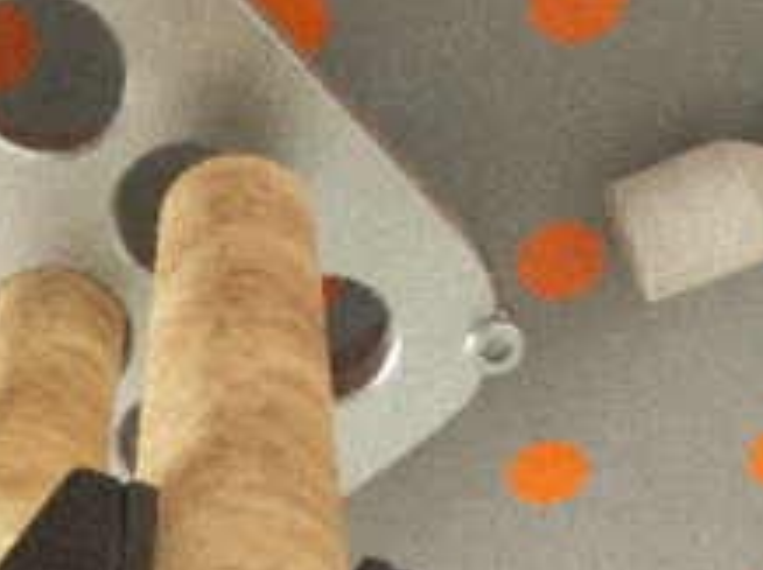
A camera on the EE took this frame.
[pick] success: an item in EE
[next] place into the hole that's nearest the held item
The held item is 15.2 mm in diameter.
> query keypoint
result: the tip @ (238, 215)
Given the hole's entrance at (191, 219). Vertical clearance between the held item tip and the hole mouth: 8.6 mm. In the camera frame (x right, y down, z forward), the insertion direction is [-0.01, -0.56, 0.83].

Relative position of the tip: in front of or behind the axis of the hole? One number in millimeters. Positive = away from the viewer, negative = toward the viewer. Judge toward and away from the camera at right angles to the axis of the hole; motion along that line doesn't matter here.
-4.6
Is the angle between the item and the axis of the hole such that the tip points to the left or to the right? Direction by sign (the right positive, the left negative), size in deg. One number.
1
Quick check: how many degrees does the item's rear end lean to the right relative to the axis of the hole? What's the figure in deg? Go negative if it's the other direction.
-1
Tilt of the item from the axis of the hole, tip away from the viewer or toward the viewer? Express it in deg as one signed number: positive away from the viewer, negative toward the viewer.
-4
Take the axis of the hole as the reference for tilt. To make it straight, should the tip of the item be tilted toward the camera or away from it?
The tip should be tilted 4° away from the camera.
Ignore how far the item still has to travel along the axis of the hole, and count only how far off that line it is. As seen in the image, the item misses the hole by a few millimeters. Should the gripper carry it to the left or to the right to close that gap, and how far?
To the left, 4.8 mm
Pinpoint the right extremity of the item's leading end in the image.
(294, 216)
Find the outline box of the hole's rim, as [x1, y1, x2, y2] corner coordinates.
[114, 147, 268, 286]
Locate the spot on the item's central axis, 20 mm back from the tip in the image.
(237, 328)
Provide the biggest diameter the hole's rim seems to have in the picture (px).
154 px
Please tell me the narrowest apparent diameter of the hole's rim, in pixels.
139 px
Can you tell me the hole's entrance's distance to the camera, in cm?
14.1 cm
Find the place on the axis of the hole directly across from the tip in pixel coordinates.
(189, 256)
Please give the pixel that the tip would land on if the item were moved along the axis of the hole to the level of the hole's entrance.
(237, 180)
